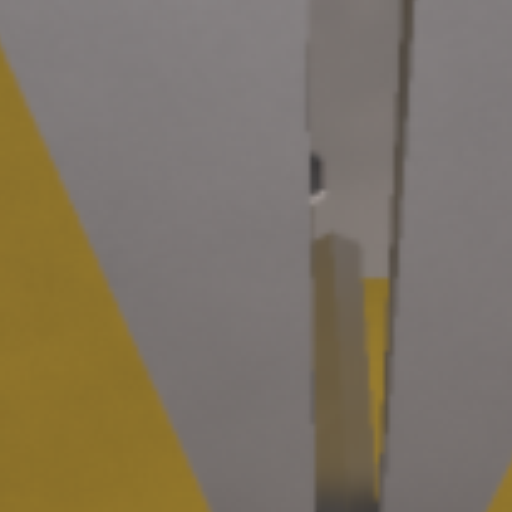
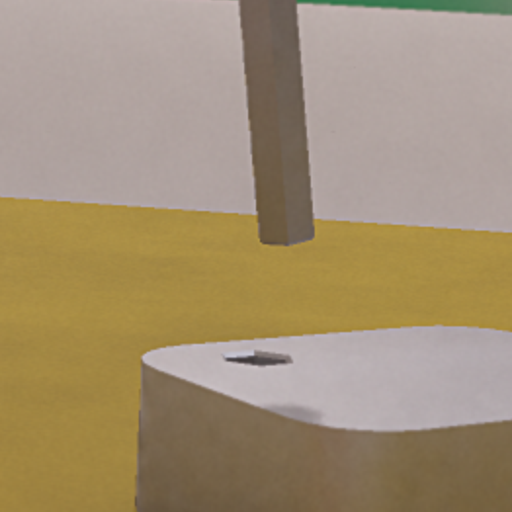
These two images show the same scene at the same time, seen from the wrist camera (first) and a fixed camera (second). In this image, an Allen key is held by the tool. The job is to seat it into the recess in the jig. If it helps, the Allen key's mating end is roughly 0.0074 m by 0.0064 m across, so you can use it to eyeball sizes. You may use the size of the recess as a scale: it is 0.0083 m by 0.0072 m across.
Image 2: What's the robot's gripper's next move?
Tilt the Allen key's back end 8 degrees right and 7 degrees farther from the camera, pivoting on its leading end. Shift the Allen key 2.7 mm left and 3.5 mm farther from the camera. Then slide it straight in.
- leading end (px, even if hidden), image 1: (331, 252)
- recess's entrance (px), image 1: (293, 178)
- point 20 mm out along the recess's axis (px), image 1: (292, 282)
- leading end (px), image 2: (286, 238)
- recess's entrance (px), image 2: (257, 358)
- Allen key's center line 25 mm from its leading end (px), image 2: (269, 26)
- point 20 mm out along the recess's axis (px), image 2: (266, 190)
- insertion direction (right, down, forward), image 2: [-0.05, 0.98, 0.18]
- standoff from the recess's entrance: 15.0 mm
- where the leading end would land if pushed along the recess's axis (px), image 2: (279, 365)
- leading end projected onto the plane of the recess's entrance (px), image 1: (330, 176)
